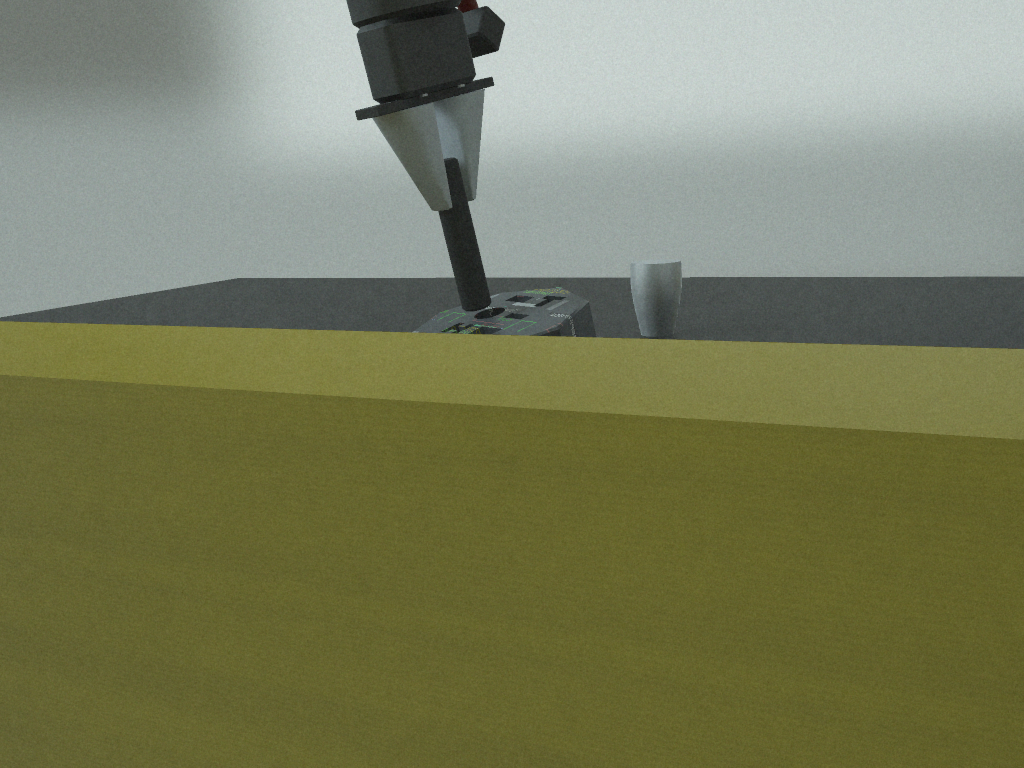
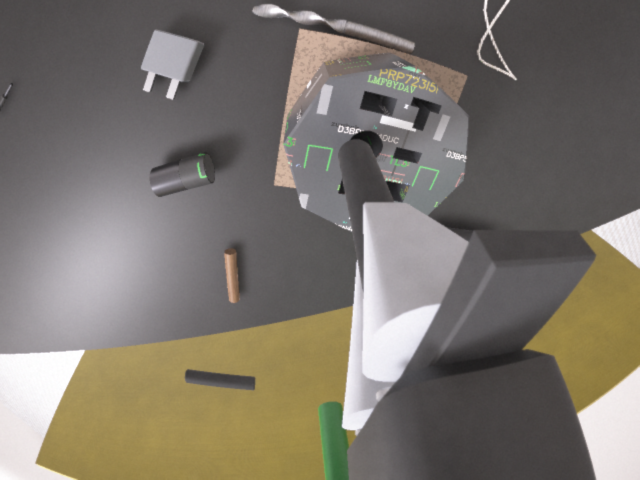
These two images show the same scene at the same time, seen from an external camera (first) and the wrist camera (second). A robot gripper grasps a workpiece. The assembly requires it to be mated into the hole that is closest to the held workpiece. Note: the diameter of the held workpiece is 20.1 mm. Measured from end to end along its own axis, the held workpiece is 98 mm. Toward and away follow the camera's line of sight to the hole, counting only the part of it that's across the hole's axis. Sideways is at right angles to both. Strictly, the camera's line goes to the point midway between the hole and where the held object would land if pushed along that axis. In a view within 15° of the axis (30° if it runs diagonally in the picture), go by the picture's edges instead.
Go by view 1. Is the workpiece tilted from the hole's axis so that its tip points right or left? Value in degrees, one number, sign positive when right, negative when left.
-1
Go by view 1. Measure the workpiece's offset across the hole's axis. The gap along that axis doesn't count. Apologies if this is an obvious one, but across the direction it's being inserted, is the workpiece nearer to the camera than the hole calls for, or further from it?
further
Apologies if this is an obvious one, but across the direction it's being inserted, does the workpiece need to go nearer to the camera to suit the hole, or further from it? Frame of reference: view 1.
nearer
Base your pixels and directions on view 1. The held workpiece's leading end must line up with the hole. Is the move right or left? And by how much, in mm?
Right, 7 mm
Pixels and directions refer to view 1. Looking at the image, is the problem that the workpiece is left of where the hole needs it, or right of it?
It's left of it.
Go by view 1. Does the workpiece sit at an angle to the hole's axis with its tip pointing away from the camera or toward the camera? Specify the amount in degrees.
Toward, 2°
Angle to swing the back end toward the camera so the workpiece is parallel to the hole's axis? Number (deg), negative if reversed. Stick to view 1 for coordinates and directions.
2
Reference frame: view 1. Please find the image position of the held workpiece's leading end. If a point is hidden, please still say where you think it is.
[477, 307]
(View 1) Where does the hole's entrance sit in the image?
[489, 313]
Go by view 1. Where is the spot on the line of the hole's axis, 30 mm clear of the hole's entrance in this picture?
[478, 270]
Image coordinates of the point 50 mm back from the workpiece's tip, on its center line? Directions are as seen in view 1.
[459, 234]
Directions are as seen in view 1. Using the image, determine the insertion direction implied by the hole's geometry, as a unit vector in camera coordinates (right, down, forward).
[0.23, 0.91, 0.34]
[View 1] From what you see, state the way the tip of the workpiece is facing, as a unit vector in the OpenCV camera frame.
[0.22, 0.93, 0.31]
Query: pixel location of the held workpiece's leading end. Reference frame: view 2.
[354, 154]
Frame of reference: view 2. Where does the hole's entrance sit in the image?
[365, 146]
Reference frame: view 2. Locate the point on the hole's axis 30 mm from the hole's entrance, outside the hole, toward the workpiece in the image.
[375, 171]
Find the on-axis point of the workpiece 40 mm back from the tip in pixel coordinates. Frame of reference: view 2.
[366, 189]
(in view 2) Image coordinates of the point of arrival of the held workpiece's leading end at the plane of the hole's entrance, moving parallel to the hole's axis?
[353, 150]
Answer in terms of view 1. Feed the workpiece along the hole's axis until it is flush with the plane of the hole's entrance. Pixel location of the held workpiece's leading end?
[479, 314]
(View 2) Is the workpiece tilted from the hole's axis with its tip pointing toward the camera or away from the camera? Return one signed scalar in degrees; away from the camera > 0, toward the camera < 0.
2
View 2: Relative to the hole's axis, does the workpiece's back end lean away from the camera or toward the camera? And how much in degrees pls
Toward, 2°
